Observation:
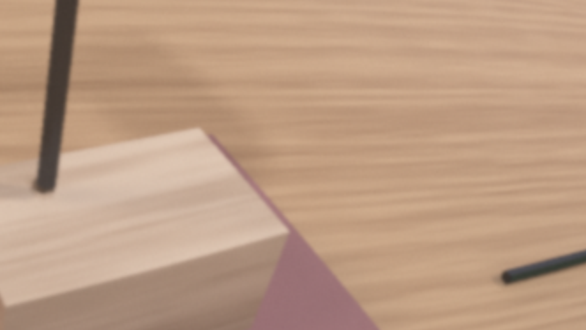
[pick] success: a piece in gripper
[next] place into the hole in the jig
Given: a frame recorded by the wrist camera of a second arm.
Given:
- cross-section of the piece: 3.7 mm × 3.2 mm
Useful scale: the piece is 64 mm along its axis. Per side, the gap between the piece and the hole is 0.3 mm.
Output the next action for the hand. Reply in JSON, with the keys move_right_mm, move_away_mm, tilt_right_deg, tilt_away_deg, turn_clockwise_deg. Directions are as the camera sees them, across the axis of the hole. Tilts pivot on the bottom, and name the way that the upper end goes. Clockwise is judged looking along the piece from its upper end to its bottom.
{"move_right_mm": -0.4, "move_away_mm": 2.4, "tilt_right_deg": 0, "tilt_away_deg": 0, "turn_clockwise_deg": -1}
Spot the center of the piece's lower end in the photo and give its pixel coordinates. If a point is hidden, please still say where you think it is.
(46, 183)
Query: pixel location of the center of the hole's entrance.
(43, 185)
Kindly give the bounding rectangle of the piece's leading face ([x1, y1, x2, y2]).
[35, 176, 57, 190]
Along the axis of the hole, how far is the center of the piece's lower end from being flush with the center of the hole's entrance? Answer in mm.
3 mm
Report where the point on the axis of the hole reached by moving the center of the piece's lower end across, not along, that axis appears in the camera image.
(45, 173)
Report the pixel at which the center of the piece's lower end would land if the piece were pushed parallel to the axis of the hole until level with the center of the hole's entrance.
(45, 195)
